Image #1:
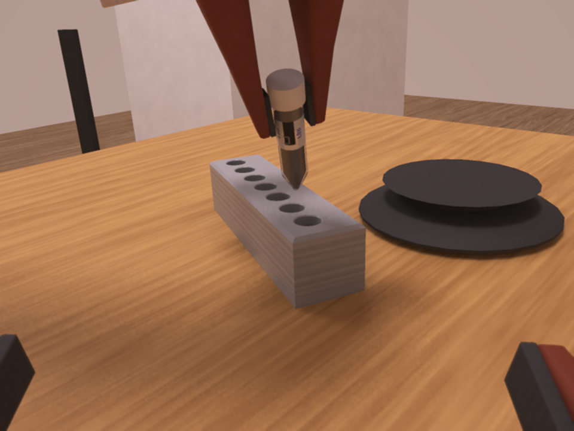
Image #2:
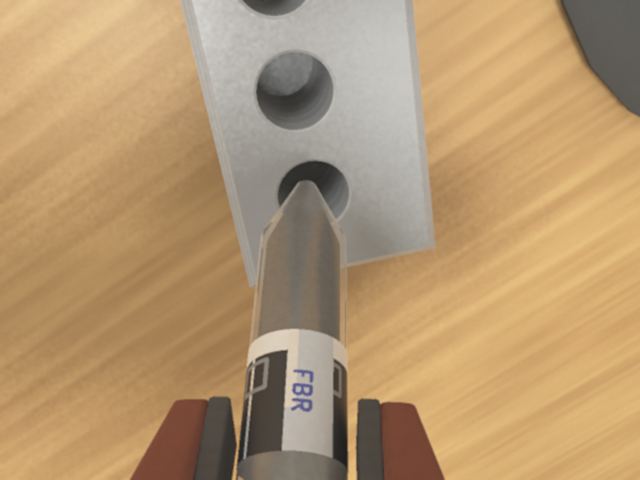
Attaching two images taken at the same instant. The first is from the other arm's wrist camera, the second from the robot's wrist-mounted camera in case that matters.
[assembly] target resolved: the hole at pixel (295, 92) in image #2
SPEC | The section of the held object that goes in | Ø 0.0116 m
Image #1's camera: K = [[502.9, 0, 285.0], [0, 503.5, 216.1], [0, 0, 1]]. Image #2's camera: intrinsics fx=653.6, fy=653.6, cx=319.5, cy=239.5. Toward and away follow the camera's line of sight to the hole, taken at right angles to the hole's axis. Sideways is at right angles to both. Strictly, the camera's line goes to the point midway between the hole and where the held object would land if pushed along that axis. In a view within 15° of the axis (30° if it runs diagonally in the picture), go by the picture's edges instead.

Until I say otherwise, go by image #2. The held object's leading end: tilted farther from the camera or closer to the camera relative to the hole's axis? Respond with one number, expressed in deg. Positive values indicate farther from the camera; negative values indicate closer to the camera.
-21
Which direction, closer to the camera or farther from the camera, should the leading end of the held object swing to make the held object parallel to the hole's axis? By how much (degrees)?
Farther, 21°
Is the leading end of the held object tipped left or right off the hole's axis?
Right
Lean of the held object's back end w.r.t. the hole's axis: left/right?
Left
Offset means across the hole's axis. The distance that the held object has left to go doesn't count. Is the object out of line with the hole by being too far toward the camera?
No
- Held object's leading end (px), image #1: [296, 188]
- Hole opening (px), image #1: [291, 207]
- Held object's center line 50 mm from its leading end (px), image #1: [286, 94]
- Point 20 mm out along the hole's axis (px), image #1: [290, 166]
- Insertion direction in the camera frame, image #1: [0.04, 0.92, 0.38]
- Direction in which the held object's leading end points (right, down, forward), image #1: [0.09, 0.65, 0.75]
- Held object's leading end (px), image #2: [306, 187]
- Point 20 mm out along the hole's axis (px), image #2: [313, 126]
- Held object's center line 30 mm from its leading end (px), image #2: [297, 373]
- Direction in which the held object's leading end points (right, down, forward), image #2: [0.02, -0.77, 0.64]
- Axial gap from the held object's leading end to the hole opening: 13.1 mm
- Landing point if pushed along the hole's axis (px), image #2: [295, 159]
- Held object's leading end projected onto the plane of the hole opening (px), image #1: [297, 215]
